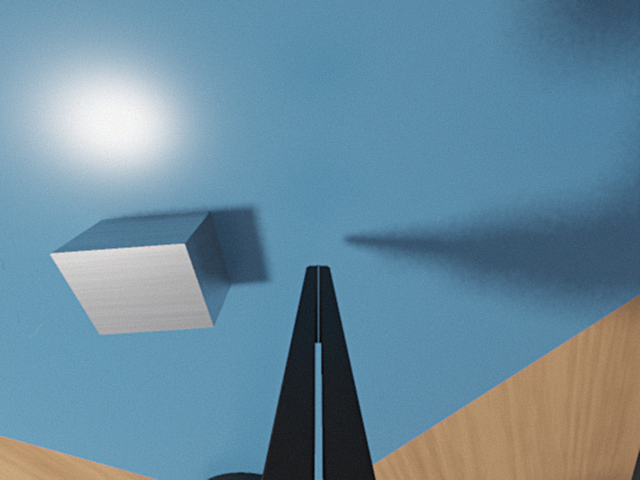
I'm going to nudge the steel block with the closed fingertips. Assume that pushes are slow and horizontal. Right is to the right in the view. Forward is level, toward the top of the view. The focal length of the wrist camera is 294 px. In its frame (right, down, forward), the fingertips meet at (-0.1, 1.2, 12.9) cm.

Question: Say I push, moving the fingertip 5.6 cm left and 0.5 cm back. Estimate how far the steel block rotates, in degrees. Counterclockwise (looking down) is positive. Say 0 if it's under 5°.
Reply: 0

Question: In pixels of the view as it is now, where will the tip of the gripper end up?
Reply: (193, 277)

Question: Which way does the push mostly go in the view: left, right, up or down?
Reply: left

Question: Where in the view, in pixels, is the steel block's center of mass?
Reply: (156, 271)

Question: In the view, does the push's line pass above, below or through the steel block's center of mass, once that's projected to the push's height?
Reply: Through it

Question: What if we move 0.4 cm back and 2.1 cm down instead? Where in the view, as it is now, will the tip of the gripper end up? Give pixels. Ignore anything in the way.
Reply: (318, 250)

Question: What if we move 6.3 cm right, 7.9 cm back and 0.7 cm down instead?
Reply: (424, 372)

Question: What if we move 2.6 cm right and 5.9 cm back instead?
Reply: (366, 358)

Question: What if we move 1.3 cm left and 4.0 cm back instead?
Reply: (292, 334)
